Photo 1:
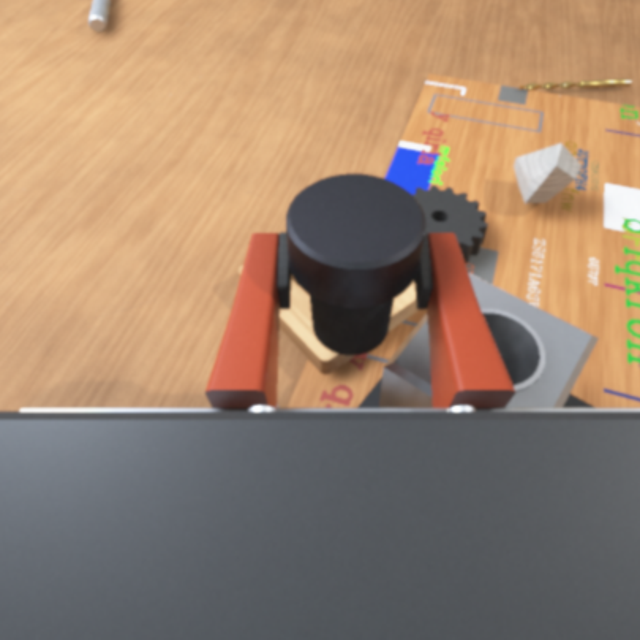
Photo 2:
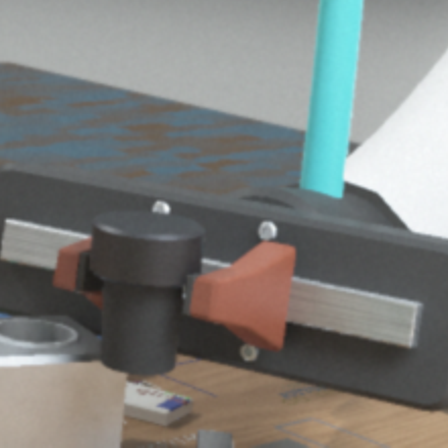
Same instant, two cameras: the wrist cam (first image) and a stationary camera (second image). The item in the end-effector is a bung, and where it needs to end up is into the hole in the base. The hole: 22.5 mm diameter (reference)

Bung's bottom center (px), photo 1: (350, 323)
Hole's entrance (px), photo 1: (494, 347)
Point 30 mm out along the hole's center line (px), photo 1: (522, 269)
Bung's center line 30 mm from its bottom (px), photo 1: (354, 242)
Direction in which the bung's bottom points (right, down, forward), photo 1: [0.00, 0.70, 0.72]
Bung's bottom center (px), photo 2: (137, 363)
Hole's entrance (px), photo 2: (33, 331)
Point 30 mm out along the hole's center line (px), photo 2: (43, 226)
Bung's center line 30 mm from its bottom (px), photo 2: (146, 254)
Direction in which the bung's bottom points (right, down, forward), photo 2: [-0.08, 1.00, 0.03]
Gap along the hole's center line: 0 mm
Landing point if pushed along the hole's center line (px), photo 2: (137, 365)
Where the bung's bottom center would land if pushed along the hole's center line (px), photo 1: (350, 324)
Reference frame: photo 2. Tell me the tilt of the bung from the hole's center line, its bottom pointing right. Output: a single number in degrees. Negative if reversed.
1
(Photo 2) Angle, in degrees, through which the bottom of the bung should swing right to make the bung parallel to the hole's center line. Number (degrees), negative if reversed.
-1
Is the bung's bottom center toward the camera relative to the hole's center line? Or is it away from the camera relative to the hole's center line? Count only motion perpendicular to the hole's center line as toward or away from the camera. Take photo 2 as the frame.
Toward
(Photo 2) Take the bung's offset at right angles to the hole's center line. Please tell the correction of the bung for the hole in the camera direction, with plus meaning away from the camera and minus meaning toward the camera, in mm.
+23 mm
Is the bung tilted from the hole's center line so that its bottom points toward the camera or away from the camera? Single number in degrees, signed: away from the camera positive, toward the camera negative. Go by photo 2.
0
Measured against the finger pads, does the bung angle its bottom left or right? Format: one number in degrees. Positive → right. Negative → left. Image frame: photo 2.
0
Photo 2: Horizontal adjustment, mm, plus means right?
-30 mm
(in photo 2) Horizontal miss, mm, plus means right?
30 mm
